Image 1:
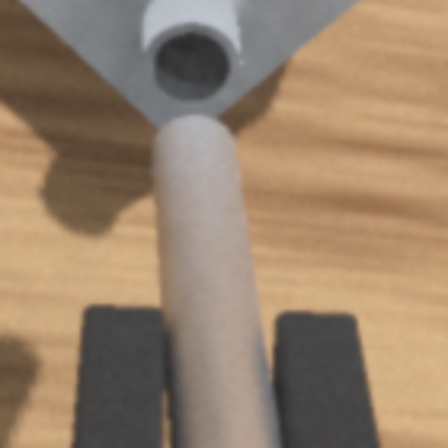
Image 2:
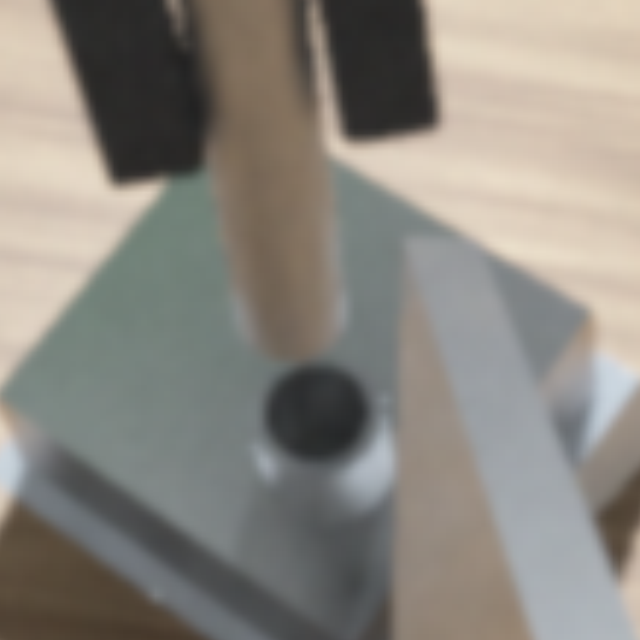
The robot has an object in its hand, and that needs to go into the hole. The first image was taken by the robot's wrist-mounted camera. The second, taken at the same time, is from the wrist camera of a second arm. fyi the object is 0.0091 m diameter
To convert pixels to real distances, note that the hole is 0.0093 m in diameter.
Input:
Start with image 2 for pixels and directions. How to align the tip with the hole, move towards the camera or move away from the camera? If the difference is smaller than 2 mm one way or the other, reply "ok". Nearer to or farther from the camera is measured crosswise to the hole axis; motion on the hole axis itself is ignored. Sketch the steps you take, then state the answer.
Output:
Image 2: tip at (291, 311), hole at (316, 412)
Image 1: tip at (193, 152), hole at (191, 67)
Let g be the gap along the axis, d the offset away from image 2's camera, and s the offset to the right in image 2
s ≈ 0.0 mm
In image 2 it looks 8.2 mm out along the axis: 0.43 g + 0.9 d = 8.2
In image 1 it looks 9.1 mm out along the axis: 0.48 g - 0.88 d = 9.1
Solving: g = 19.0 mm, d = 0.0 mm
Final answer: ok

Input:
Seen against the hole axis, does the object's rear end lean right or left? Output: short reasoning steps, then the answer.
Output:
Tip at (291, 311)
30 mm back along its center line: (261, 118)
If it were straight, that would be at (244, 120)
The difference has a component of 17.0 px right
At about 13.72 px/mm, that's 17.0 / 13.72 = 1.2 mm
Its rear end leans asin(1.2 / 30) = 2° that way, so its tip points left
Final answer: right
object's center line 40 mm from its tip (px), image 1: (220, 407)
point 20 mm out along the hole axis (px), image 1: (193, 156)
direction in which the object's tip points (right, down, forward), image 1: [-0.02, -0.37, 0.93]
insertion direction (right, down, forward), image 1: [0.02, -0.36, 0.93]
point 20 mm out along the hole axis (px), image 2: (290, 305)
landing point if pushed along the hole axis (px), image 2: (315, 412)
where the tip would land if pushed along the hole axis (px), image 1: (191, 67)
